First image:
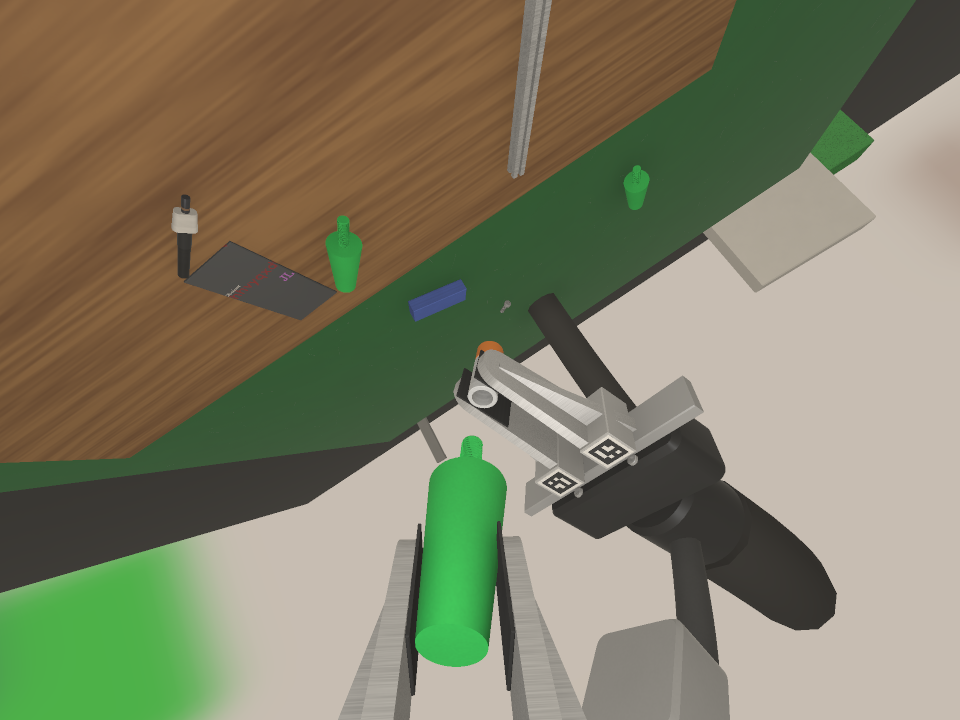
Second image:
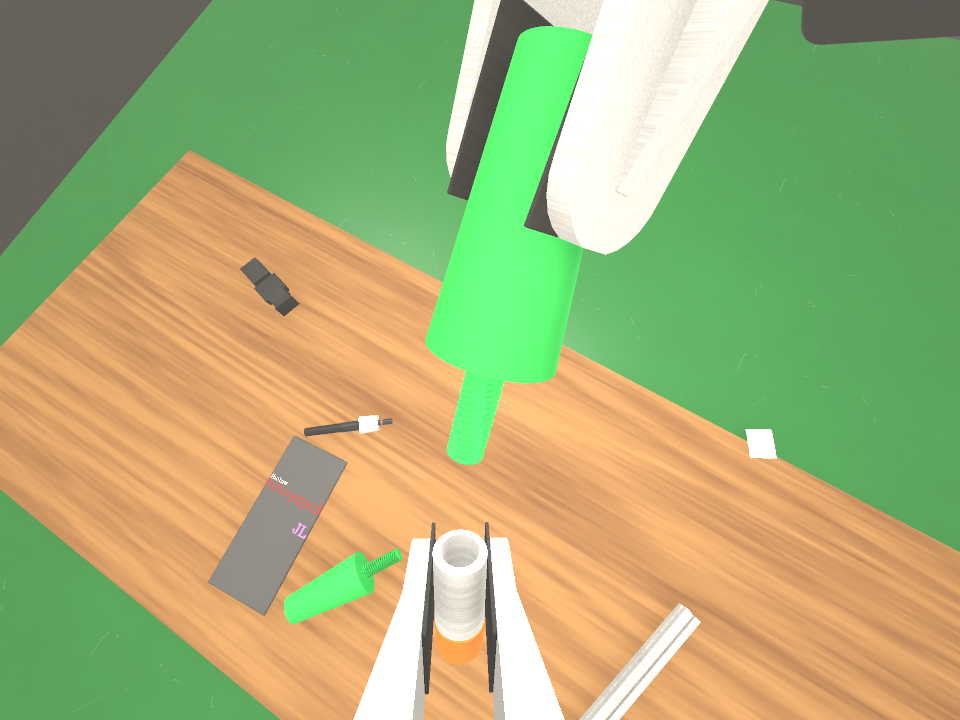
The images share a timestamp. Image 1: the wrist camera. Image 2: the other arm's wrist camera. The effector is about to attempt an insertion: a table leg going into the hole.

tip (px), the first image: (472, 443)
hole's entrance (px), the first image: (482, 397)
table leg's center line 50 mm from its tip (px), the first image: (460, 562)
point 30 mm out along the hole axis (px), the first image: (473, 452)
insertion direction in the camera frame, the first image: [0.13, -0.61, 0.78]
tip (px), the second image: (464, 454)
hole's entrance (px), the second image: (460, 550)
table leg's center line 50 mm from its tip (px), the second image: (531, 201)
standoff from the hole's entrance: 26.9 mm
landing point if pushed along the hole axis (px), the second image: (463, 545)
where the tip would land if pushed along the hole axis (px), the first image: (480, 395)
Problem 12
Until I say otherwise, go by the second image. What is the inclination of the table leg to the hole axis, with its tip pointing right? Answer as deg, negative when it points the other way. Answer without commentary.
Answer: -12
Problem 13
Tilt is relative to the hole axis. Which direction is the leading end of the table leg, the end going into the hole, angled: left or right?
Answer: left
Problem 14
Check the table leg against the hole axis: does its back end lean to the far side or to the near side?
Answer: far side
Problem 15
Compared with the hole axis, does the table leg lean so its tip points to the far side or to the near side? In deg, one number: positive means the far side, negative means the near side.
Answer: -4
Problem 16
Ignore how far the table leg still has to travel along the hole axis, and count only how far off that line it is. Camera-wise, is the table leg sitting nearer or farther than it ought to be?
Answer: farther
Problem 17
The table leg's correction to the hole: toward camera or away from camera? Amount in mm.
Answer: Toward camera, 1.4 mm.
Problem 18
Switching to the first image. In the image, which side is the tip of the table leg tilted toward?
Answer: Left
